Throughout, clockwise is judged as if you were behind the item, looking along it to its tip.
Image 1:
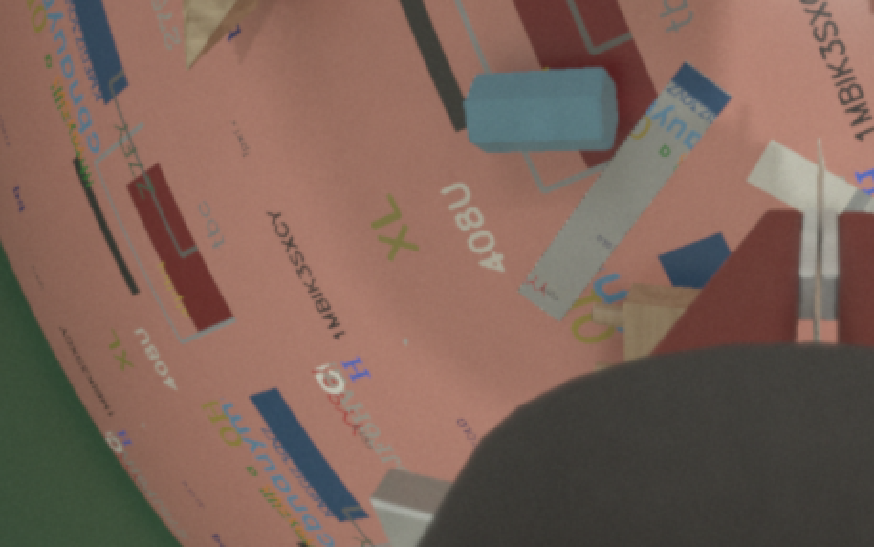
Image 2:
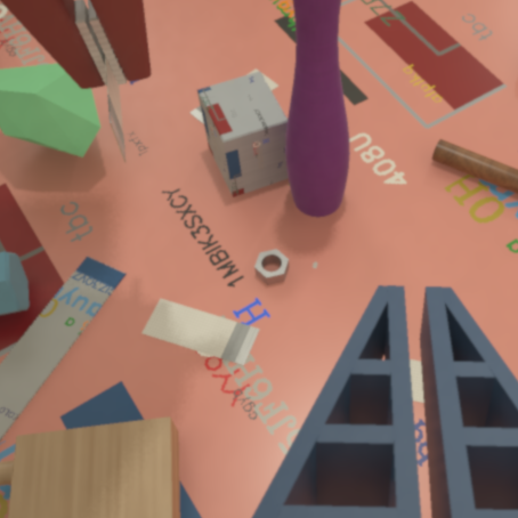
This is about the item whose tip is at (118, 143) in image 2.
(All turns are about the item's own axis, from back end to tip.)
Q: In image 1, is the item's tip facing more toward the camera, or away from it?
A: Away
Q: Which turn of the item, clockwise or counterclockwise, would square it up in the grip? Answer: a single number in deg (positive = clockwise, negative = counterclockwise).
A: +4
